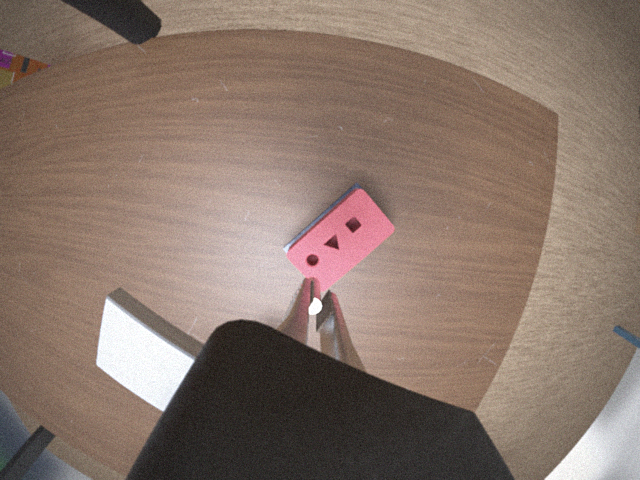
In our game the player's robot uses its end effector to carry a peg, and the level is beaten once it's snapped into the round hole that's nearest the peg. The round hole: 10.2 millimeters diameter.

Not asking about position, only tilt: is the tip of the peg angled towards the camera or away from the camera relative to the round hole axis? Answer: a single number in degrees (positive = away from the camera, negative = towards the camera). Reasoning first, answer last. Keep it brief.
If it were straight, the peg would be seen about 22° from end-on
It's seen about 22° from end-on
Its rear end leans 22 - 22 = 0°
Final answer: 0
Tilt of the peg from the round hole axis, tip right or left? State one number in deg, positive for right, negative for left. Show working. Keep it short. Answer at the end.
Tip at (312, 283)
30 mm back along its center line: (312, 304)
If it were straight, that would be at (312, 304)
The difference has a component of 0.0 px left
At about 1.9 px/mm, that's 0.0 / 1.9 = 0.0 mm
Its rear end leans asin(0.0 / 30) = 0° that way
Final answer: 0
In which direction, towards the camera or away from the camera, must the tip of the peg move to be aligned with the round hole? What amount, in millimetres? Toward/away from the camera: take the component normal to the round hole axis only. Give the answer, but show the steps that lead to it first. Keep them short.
Tip at (312, 283), round hole at (312, 260)
Gap along the axis ≈ 54.3 mm
Pushed straight in, it lands at (313, 259)
Its miss has a component of 0.8 px towards the camera
Scale that way ≈ 1.17 px/mm
Offset = 0.8 / 1.17 = 0.7 mm
Final answer: 0.7 mm away
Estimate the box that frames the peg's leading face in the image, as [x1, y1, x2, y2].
[305, 277, 320, 290]
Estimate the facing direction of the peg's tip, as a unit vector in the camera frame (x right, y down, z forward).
[-0.01, -0.21, 0.98]
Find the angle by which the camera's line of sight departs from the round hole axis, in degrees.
17
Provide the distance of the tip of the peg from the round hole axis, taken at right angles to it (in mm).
0.7
